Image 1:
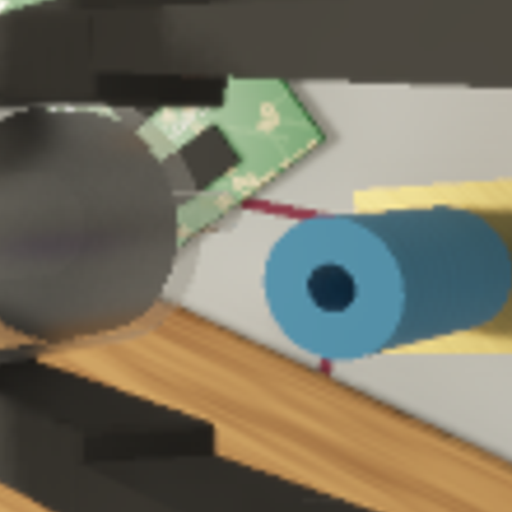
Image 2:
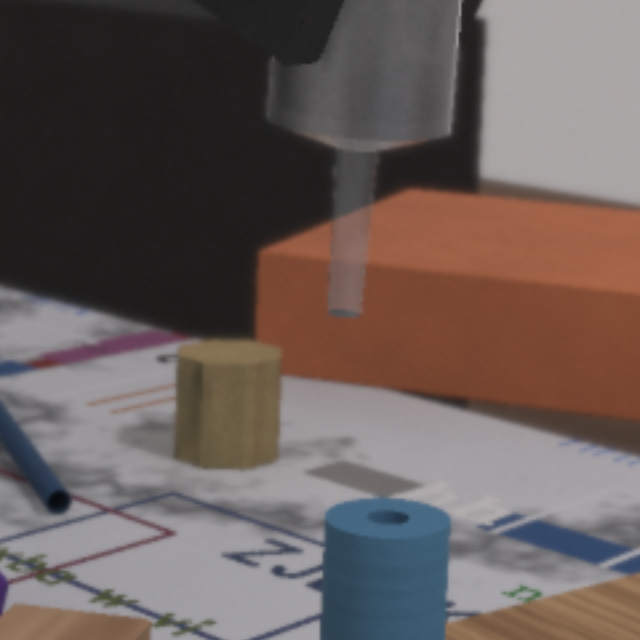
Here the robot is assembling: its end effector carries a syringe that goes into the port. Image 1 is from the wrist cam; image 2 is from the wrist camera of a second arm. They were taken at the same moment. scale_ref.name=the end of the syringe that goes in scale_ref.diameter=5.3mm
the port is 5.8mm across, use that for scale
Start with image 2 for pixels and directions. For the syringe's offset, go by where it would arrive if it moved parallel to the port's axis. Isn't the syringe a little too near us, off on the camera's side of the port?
Yes

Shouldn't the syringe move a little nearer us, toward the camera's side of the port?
No

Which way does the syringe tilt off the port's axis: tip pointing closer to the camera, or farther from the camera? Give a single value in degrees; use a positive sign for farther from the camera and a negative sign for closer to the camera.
1

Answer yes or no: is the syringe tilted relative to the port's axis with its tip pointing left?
Yes
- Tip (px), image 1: (224, 210)
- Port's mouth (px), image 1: (331, 288)
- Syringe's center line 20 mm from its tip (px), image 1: (117, 218)
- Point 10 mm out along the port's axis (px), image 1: (294, 294)
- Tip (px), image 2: (344, 313)
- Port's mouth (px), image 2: (387, 517)
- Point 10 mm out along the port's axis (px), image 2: (391, 445)
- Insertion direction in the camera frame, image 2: [-0.05, 0.99, 0.13]
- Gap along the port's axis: 29.4 mm
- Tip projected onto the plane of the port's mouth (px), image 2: (334, 535)
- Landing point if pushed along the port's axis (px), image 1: (341, 200)
